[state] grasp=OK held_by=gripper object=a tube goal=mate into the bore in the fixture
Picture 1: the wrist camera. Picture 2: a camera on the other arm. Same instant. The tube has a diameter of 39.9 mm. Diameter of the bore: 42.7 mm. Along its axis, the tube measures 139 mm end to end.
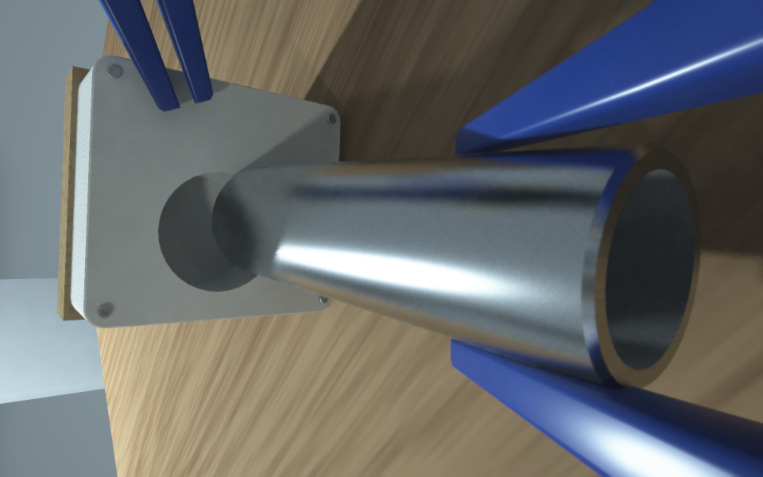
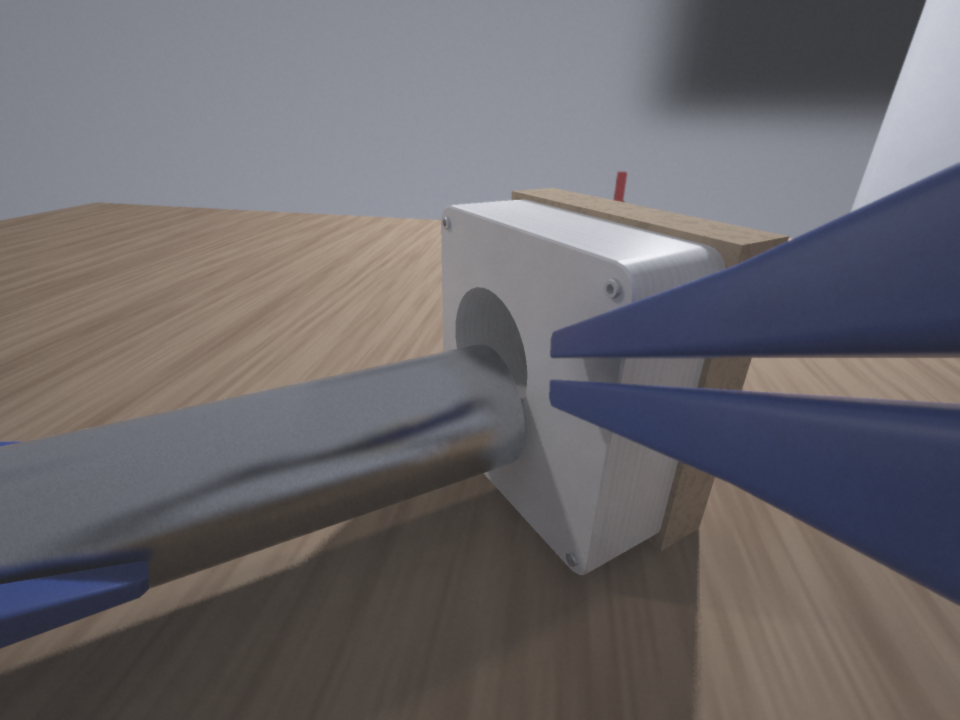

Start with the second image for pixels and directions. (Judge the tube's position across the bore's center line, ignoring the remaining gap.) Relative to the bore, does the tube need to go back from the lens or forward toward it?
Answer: Forward toward the lens, 4.7 mm.
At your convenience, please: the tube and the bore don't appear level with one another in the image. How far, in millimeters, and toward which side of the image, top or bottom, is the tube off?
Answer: Toward the bottom, 15.8 mm
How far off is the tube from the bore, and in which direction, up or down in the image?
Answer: 15.8 mm down
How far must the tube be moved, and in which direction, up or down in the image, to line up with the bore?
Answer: 15.8 mm up
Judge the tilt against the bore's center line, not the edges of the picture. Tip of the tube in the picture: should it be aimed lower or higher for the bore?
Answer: higher
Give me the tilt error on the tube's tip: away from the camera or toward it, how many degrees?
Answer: Toward the camera, 2°
